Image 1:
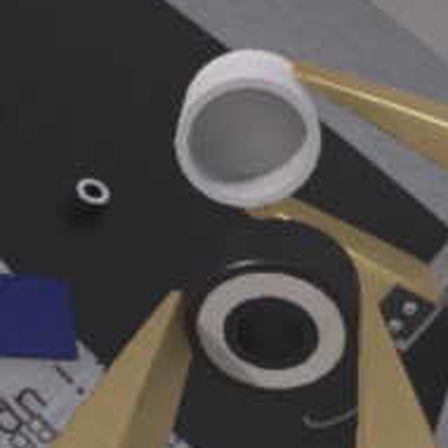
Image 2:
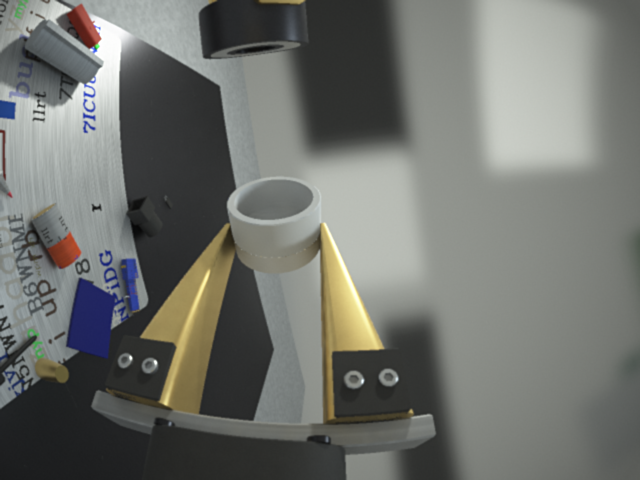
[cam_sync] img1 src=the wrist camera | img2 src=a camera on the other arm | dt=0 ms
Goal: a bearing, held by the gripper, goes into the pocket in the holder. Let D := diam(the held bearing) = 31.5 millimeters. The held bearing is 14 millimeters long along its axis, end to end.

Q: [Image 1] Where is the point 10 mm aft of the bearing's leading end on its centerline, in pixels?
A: (273, 320)
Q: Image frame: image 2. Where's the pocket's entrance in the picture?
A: (273, 197)
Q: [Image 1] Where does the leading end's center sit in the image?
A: (279, 288)
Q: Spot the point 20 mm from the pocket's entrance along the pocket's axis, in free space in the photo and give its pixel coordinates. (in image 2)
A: (269, 150)
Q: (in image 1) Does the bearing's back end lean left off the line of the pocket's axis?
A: Yes
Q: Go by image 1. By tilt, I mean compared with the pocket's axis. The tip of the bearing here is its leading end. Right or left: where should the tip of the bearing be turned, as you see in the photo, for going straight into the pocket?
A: left
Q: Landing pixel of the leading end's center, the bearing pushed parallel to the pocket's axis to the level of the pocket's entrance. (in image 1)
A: (271, 161)
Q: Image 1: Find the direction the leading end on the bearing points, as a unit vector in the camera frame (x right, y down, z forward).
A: [0.01, -0.64, 0.77]
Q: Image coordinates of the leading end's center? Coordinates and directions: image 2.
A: (255, 49)
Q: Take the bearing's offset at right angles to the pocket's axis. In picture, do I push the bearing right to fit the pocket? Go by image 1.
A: No
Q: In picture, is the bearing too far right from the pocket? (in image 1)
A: Yes
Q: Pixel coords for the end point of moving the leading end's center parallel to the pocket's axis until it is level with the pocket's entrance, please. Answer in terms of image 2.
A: (268, 207)
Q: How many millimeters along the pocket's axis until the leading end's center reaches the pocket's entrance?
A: 57.1 mm
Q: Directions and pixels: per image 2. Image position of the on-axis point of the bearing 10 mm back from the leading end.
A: (252, 19)
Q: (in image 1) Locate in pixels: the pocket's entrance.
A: (248, 144)
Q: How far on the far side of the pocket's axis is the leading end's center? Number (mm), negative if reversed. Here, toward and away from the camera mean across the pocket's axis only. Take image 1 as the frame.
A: 5.1
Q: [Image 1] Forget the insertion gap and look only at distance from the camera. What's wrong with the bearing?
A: Too far from the camera.
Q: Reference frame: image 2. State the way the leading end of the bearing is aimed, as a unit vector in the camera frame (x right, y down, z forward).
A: [0.07, 0.84, 0.53]
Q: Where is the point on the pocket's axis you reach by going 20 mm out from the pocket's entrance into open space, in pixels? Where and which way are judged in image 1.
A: (247, 179)
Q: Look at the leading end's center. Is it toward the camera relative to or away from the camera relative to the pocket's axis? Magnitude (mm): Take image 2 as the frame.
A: Toward, 7.6 mm
